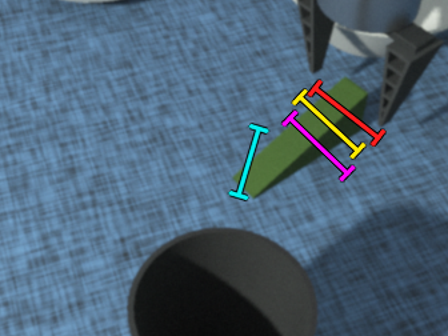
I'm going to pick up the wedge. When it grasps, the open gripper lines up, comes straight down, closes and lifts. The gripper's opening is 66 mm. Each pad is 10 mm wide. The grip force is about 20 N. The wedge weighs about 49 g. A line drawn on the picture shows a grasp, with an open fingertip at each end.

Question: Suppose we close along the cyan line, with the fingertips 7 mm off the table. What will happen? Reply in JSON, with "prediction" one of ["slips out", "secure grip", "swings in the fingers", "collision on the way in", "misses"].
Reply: {"prediction": "slips out"}
